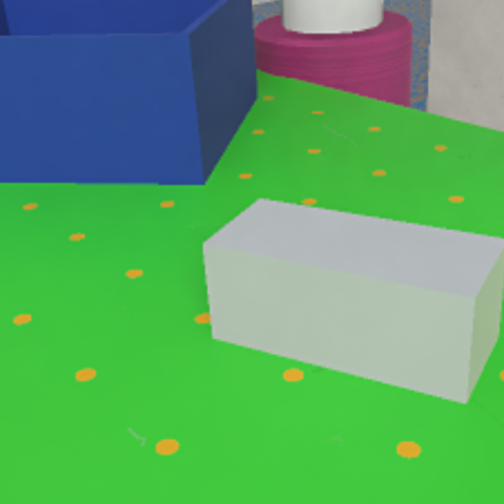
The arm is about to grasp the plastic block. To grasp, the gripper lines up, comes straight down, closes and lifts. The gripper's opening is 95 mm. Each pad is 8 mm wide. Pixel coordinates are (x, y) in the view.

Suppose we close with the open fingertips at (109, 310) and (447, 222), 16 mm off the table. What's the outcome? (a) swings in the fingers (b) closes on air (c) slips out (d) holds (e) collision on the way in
d
